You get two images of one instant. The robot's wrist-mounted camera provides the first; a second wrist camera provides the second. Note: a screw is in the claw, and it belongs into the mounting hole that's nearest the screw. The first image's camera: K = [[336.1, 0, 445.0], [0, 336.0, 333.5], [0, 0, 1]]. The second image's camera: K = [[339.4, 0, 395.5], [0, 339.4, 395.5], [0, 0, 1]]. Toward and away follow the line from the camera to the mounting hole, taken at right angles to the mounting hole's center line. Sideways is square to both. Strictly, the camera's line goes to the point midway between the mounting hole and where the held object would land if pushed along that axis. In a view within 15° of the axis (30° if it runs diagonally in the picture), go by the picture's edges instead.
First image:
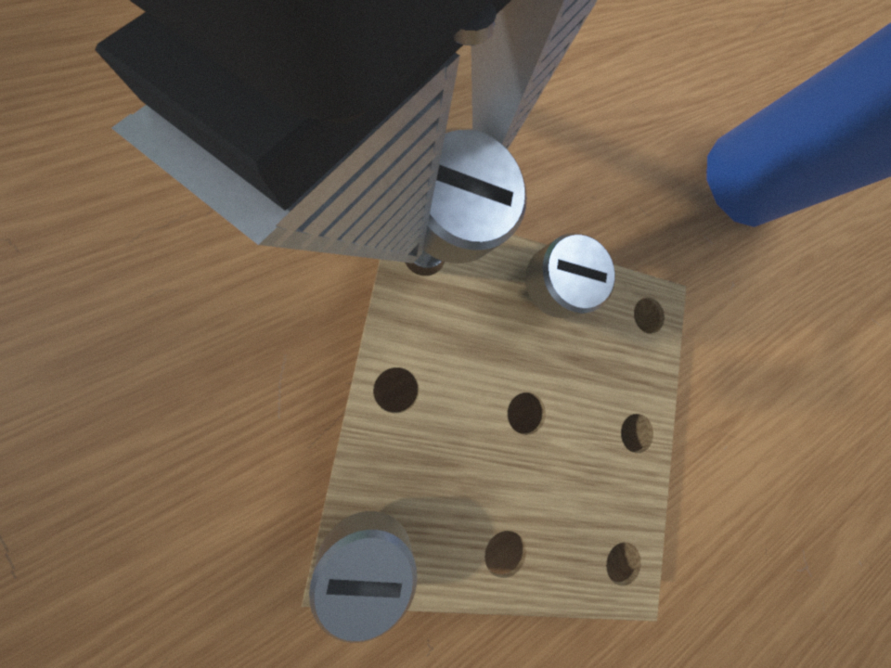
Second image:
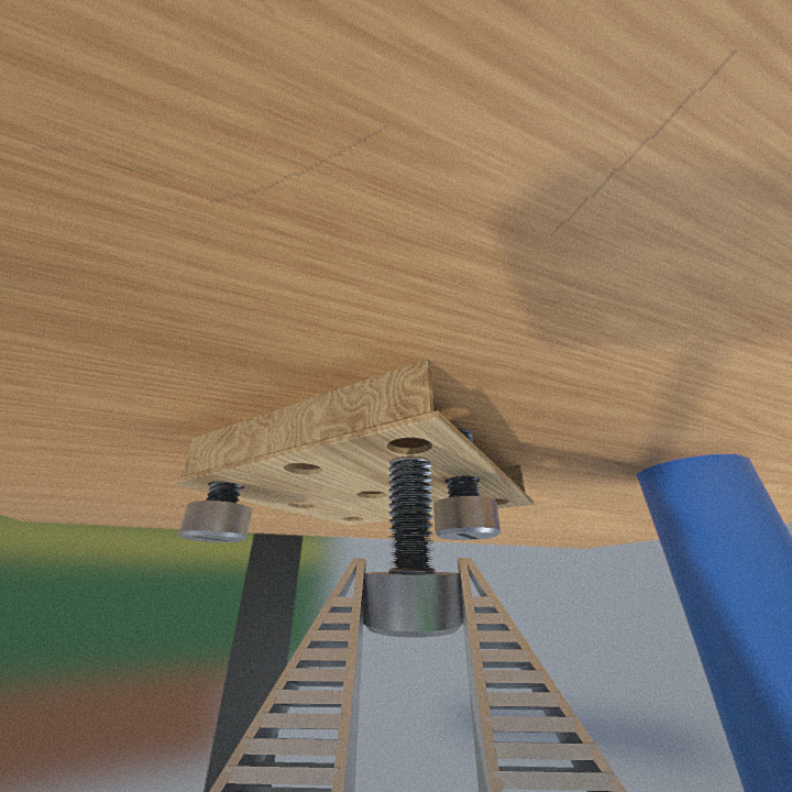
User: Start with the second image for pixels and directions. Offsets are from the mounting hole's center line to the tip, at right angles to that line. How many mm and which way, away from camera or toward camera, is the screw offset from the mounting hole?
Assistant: 0.9 mm toward the camera.
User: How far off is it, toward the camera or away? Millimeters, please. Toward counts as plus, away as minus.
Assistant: +0.9 mm
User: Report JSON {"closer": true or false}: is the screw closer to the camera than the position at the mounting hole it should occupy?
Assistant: {"closer": true}
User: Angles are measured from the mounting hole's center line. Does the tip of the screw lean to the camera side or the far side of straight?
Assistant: It leans to the camera side, by 4°.
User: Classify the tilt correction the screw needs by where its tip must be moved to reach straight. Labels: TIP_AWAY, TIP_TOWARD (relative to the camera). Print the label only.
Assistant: TIP_AWAY
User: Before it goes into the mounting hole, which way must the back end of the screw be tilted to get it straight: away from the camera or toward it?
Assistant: The back end must be tilted 4° toward the camera.
